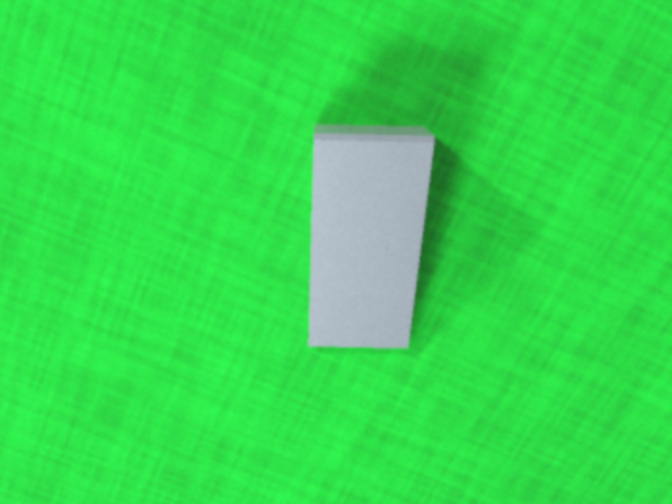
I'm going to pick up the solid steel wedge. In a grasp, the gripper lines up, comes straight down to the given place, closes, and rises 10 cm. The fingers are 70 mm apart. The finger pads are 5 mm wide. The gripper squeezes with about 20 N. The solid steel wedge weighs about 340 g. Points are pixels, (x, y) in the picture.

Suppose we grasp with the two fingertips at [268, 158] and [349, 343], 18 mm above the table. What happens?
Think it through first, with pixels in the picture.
Way in: clear.
Between the pads: nothing. They close 2 mm short of it.
Answer: The fingers miss it, and close on air.
